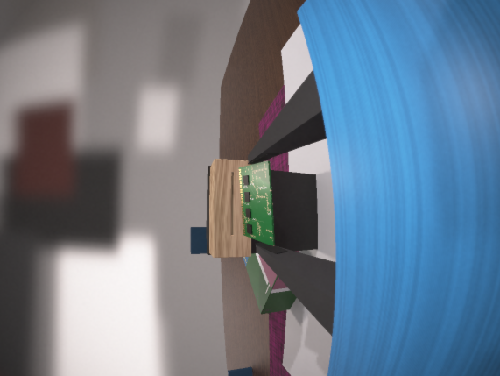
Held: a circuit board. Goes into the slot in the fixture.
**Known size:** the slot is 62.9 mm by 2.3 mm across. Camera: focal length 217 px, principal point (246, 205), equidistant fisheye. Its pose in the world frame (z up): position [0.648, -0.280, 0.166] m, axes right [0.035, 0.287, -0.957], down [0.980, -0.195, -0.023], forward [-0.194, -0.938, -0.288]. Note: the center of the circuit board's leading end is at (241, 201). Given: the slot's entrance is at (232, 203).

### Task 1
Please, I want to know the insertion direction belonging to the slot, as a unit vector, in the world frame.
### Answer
[-0.11, -0.99, 0.00]
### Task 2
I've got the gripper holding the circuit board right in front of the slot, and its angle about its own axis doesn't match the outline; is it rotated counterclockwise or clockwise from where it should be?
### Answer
It's rotated 8° counterclockwise from where it should be.
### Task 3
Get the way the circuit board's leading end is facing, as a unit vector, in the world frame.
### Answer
[-0.24, -0.95, 0.19]
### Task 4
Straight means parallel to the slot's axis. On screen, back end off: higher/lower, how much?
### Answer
Lower, 7°
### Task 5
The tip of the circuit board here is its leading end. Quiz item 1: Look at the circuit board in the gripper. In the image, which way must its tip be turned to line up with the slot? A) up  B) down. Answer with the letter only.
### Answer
B
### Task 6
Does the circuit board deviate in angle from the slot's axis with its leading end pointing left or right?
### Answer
left
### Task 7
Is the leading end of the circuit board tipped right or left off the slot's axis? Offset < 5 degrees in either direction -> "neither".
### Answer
left
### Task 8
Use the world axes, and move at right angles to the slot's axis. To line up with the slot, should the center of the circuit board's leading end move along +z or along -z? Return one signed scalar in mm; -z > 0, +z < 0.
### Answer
-4.5
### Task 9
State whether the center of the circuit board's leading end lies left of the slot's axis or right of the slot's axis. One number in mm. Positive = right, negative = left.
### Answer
4.5
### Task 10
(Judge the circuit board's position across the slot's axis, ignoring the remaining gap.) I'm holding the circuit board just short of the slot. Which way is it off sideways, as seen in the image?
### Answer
Right.
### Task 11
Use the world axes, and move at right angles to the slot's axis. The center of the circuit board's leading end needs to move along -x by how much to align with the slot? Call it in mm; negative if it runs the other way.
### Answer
0.5
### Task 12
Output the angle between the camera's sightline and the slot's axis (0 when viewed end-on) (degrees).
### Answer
14
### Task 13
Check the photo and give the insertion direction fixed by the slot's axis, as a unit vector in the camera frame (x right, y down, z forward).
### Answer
[-0.29, 0.08, 0.95]
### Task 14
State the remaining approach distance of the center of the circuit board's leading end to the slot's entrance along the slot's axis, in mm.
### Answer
Can't tell exactly from nearly end-on: probably 0 to 23 mm. A side view would help.
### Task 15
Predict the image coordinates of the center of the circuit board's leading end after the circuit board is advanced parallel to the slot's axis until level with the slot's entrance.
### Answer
(236, 203)
